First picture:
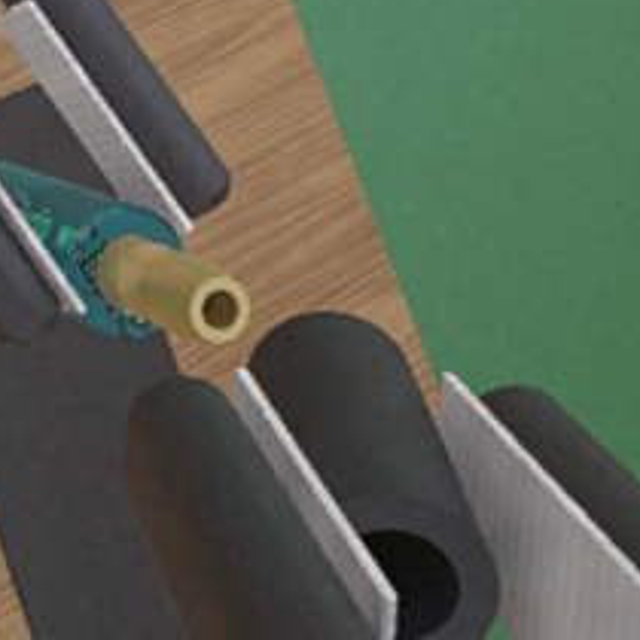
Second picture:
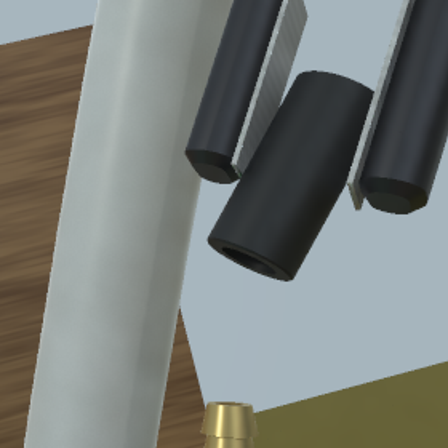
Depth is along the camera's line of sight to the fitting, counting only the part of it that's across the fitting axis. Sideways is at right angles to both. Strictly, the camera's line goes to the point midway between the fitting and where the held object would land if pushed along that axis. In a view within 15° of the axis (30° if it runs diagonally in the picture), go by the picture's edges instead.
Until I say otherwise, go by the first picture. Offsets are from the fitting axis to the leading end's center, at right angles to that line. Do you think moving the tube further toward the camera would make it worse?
Yes

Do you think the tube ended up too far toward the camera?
Yes

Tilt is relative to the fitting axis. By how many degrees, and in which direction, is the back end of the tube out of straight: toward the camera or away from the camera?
18°, toward the camera

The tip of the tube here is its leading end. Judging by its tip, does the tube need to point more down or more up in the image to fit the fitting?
down

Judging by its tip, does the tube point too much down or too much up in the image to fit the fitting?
up

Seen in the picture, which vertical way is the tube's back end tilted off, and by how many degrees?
Down, 22°

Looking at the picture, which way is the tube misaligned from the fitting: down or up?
Down

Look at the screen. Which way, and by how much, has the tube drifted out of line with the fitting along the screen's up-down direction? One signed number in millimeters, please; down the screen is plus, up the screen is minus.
+2.3 mm

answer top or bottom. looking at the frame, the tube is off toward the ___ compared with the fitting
bottom
